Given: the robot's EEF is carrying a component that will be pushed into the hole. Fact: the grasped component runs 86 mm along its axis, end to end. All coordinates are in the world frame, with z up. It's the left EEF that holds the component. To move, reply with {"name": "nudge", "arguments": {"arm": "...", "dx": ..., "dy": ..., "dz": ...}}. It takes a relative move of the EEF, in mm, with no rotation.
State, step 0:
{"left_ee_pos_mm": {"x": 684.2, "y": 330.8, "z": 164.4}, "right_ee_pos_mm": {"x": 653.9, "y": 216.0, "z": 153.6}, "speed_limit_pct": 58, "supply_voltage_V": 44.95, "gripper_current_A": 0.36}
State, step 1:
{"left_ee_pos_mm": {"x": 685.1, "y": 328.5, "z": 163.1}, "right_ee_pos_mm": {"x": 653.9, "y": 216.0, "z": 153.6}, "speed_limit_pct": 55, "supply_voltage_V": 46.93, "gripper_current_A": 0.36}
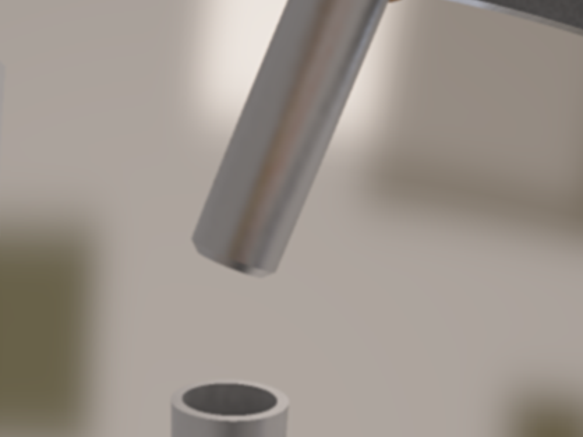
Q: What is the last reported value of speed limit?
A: 55%

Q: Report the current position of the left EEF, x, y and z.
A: {"x": 685.1, "y": 328.5, "z": 163.1}
